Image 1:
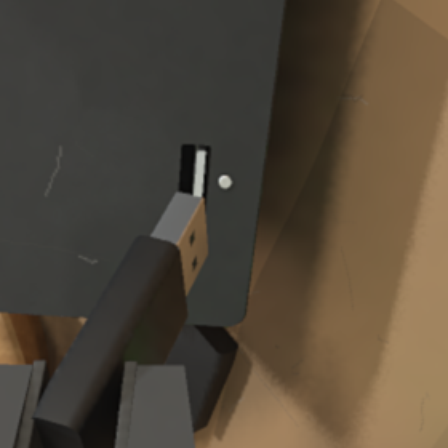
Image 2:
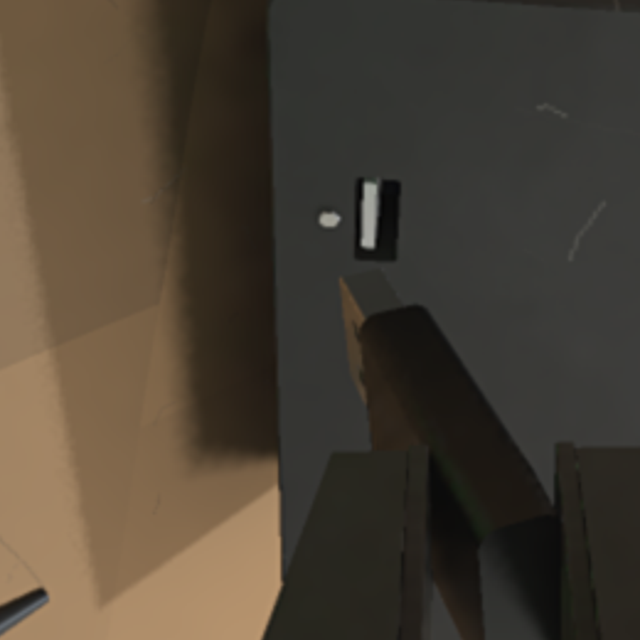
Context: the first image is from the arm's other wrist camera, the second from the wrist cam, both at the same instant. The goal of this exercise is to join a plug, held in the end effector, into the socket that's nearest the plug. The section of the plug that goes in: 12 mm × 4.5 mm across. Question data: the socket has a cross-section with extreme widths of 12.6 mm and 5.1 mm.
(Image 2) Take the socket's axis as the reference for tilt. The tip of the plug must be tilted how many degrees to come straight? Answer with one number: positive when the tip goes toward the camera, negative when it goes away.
+19°
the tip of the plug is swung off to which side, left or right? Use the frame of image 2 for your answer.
left
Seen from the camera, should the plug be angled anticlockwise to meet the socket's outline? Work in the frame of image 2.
No
